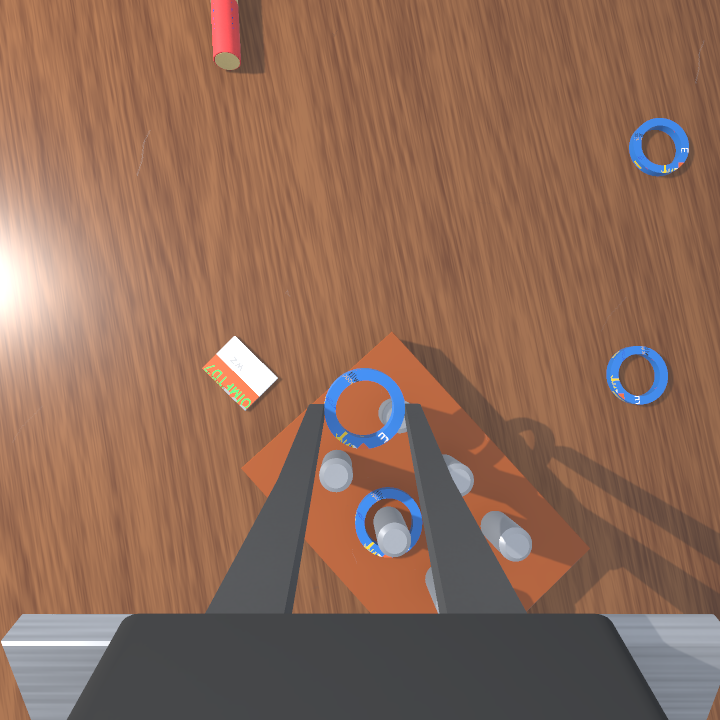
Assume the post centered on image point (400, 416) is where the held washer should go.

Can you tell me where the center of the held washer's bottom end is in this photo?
[363, 407]
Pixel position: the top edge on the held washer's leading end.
[364, 367]
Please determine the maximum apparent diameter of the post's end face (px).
24 px
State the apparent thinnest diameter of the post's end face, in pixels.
24 px
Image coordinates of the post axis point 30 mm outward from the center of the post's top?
[410, 422]
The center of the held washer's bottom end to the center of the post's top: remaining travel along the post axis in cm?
Can't tell exactly when looking along the axis: roughly 0.00 to 1.70 cm. A side view would help.
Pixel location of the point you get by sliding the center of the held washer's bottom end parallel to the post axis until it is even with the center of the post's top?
[362, 406]
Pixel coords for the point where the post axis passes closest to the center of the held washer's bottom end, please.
[403, 418]
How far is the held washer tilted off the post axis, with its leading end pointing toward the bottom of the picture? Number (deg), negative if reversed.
-10
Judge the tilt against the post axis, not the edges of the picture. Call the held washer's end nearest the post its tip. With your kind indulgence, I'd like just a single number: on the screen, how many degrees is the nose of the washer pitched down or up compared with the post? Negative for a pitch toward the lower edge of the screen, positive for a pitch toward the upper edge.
+10°
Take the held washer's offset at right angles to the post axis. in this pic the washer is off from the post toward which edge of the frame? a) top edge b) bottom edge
a
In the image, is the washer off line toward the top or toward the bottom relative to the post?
Toward the top
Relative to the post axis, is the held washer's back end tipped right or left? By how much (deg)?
Right, 4 degrees
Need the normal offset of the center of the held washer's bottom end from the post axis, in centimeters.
1.62 cm
